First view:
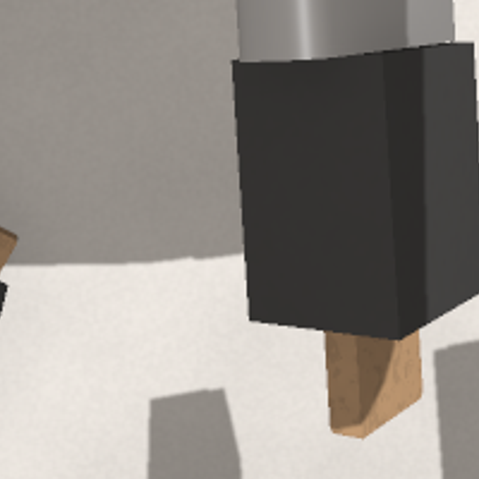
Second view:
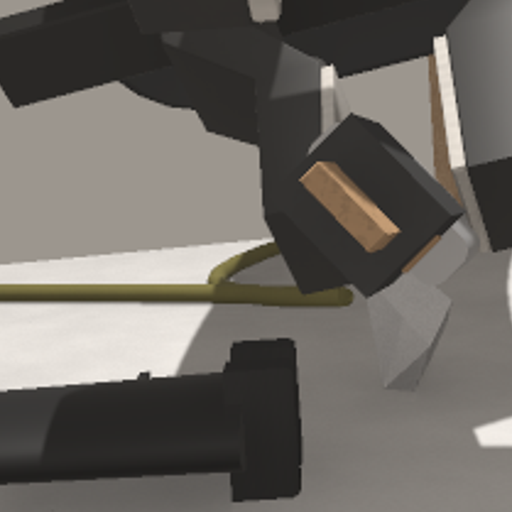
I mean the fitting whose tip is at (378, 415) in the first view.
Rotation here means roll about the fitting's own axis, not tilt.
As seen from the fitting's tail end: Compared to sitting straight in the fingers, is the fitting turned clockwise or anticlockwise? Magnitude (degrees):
31° clockwise

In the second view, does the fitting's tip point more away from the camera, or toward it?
toward

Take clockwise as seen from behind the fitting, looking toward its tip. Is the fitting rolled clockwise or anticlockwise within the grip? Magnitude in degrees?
31° clockwise

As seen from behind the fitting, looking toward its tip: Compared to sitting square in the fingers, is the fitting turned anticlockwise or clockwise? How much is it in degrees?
31° clockwise
